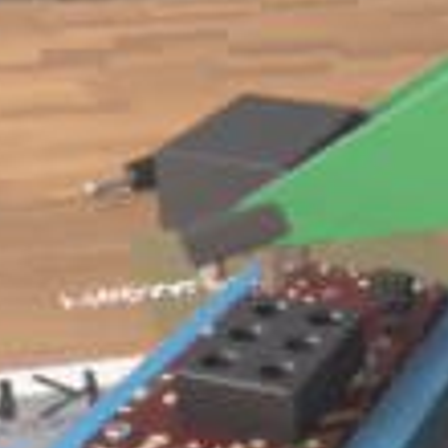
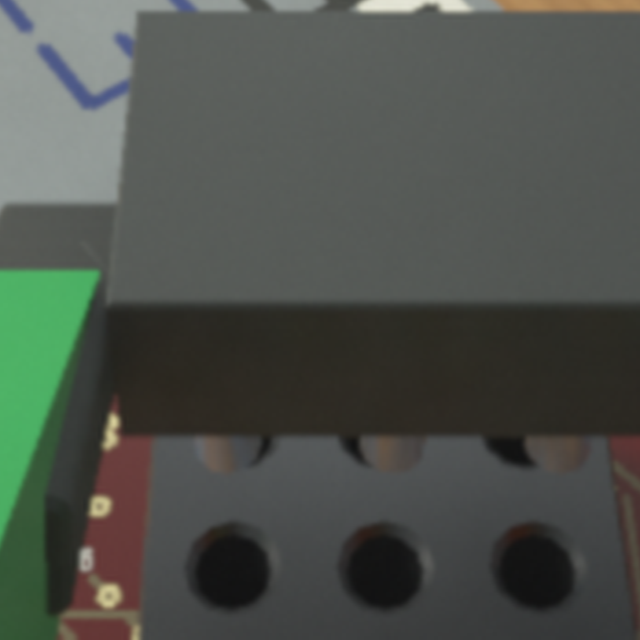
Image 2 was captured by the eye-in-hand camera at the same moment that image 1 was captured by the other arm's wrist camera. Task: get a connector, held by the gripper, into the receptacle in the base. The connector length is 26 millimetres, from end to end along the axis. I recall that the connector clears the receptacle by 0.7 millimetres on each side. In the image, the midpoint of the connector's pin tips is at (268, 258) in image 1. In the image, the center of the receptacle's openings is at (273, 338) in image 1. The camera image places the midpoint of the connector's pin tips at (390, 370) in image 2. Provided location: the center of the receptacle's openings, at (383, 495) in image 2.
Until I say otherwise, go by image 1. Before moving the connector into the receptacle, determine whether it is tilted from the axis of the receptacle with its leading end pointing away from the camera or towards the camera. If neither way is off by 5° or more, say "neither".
neither
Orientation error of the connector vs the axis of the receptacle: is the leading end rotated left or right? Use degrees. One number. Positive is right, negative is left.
0
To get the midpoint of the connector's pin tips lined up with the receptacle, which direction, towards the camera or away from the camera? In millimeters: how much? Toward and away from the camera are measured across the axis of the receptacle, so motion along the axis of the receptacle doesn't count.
0.2 mm towards
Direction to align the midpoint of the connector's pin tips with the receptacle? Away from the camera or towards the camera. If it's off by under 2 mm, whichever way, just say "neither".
neither
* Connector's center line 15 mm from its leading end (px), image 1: (265, 184)
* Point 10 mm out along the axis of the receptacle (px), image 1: (271, 293)
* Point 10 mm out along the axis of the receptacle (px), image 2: (386, 427)
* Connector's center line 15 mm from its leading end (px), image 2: (396, 248)
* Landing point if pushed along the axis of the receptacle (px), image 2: (384, 492)
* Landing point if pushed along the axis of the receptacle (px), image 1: (272, 338)
